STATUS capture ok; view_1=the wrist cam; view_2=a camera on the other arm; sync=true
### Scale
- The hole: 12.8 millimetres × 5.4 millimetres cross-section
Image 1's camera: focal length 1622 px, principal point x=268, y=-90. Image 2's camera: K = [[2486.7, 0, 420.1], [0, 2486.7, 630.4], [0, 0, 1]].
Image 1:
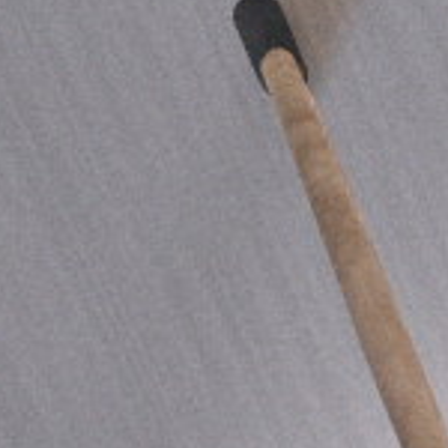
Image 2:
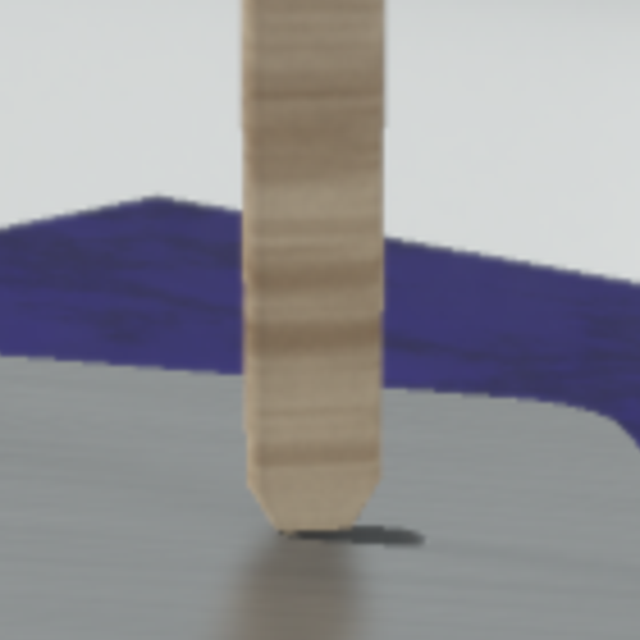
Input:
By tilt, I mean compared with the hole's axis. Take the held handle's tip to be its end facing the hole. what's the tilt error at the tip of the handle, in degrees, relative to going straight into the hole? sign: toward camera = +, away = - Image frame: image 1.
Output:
+3°

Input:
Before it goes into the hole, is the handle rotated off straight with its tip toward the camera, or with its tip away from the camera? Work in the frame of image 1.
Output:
It's rotated with its tip toward the camera.

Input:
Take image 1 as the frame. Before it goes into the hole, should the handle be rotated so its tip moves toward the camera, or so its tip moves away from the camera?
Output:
It should be rotated so its tip moves away from the camera.

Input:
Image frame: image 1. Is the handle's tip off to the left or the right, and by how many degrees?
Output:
The left, 11°

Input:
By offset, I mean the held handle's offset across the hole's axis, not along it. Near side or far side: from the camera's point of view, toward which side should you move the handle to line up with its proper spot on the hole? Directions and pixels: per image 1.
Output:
Near side

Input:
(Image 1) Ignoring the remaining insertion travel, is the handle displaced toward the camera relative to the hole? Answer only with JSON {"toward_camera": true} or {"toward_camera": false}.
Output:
{"toward_camera": false}

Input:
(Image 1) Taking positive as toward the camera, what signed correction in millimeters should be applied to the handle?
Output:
+2.9 mm

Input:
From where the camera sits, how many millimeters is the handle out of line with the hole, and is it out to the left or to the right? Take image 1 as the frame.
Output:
1.4 mm, to the right

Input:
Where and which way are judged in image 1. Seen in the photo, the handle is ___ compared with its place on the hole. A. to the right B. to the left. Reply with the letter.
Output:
A
